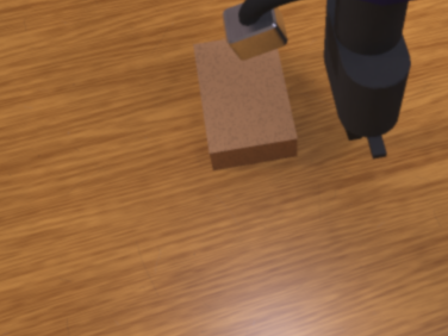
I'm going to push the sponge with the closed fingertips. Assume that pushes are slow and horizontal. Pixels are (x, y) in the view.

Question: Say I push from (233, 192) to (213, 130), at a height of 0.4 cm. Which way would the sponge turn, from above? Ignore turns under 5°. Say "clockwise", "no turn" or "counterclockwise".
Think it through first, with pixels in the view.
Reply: In the view, it goes mostly up.
The center of mass is at (244, 99). Projected to the push's height, it's at (245, 106).
The push's line passes left of the center of mass.
Pushing up, left of the center of mass, turns it clockwise.
Answer: clockwise
